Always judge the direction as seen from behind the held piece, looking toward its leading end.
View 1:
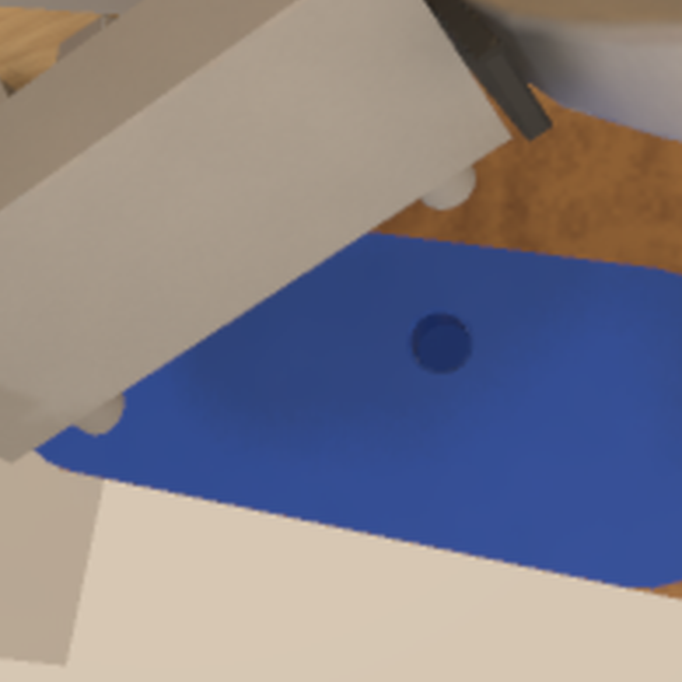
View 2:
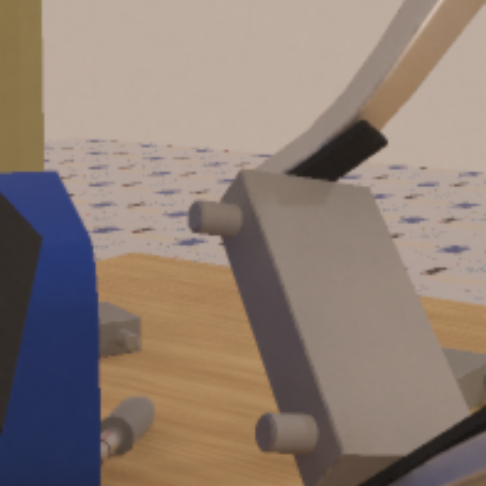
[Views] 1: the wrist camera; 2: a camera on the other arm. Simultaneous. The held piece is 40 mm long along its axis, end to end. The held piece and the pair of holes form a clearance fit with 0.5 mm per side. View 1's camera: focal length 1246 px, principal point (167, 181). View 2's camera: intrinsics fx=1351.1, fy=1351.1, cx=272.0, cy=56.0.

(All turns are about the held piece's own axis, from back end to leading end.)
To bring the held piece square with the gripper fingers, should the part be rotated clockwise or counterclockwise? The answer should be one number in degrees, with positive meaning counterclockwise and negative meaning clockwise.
0
